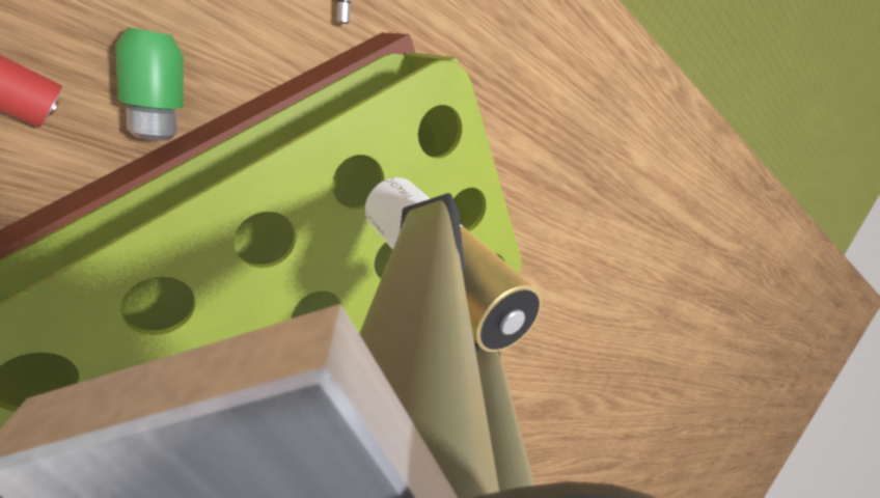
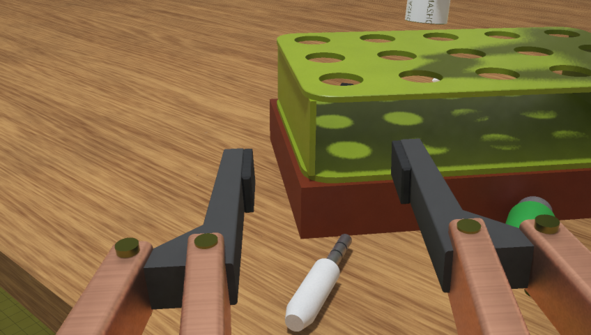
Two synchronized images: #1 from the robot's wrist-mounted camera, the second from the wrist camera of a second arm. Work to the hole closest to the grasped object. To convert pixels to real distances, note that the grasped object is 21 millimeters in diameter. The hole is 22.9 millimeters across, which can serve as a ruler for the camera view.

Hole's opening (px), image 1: [359, 182]
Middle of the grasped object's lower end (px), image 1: [391, 204]
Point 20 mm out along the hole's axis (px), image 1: [381, 196]
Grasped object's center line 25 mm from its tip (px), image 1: [425, 237]
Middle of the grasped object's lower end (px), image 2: [425, 22]
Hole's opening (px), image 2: [420, 76]
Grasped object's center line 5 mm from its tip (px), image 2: [427, 12]
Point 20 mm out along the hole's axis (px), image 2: [424, 38]
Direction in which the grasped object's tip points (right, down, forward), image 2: [-0.08, 0.95, 0.29]
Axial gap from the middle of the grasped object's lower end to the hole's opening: 28 mm
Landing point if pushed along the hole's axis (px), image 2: [420, 75]
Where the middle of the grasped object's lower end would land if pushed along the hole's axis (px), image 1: [359, 183]
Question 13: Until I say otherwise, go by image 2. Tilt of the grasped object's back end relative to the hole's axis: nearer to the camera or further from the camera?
Further
